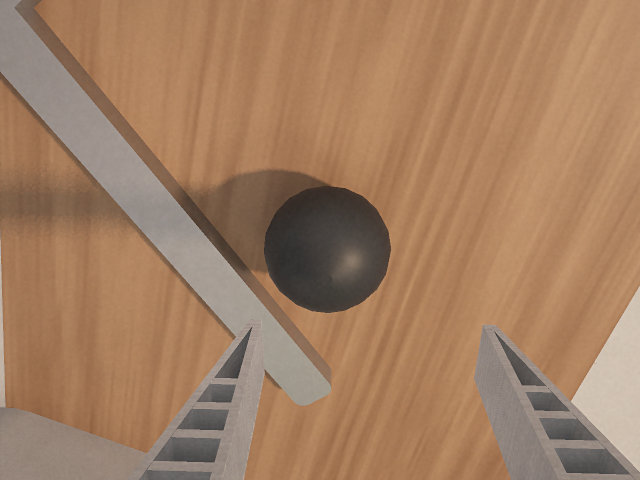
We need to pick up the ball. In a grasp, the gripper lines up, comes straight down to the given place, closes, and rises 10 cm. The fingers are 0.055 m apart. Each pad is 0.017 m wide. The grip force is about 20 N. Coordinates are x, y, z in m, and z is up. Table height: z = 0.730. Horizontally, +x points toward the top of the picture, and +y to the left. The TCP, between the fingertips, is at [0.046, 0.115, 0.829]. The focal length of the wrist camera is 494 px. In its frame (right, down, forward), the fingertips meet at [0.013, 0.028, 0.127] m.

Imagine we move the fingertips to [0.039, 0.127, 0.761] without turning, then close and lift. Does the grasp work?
Yes

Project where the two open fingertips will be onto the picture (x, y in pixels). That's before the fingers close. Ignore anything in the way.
[257, 253] and [398, 255]

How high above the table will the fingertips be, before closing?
0.031 m
